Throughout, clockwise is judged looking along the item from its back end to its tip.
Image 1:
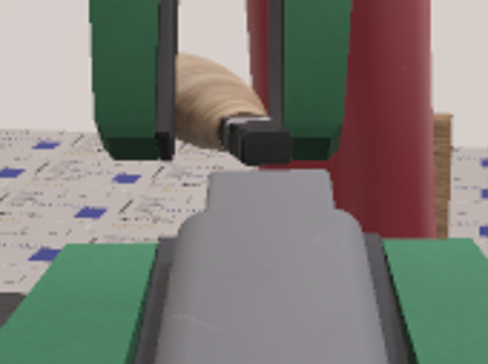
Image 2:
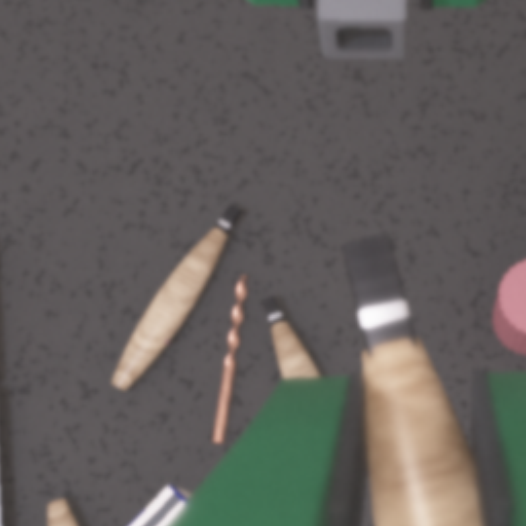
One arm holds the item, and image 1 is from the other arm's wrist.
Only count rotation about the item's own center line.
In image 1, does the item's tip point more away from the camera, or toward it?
Toward
